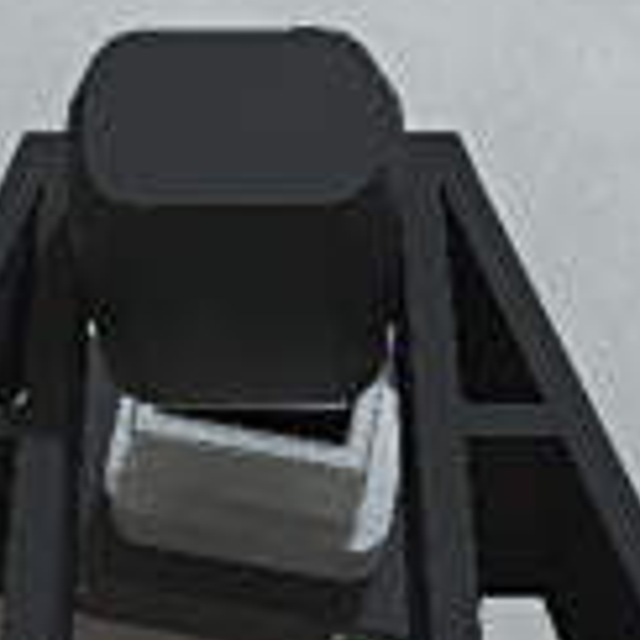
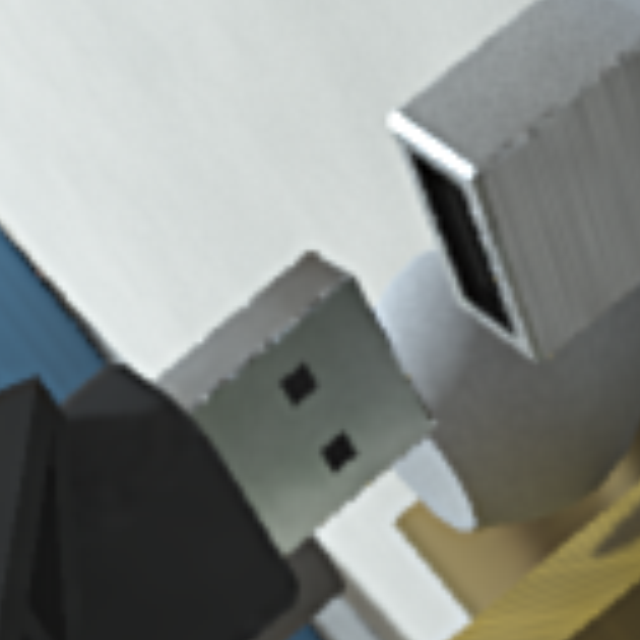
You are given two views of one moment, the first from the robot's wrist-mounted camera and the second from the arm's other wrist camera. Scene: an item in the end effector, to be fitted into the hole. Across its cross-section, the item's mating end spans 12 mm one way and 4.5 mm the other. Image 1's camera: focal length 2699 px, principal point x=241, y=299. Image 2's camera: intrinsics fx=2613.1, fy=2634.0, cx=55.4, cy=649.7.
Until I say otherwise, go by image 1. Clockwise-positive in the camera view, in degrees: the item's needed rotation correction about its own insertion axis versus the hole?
11°
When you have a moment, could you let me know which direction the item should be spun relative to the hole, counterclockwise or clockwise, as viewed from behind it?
Clockwise
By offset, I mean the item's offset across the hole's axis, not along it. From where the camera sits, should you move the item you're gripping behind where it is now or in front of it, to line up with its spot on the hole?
Behind
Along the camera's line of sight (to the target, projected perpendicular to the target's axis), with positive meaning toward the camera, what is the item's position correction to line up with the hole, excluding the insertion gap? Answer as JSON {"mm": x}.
{"mm": -1}
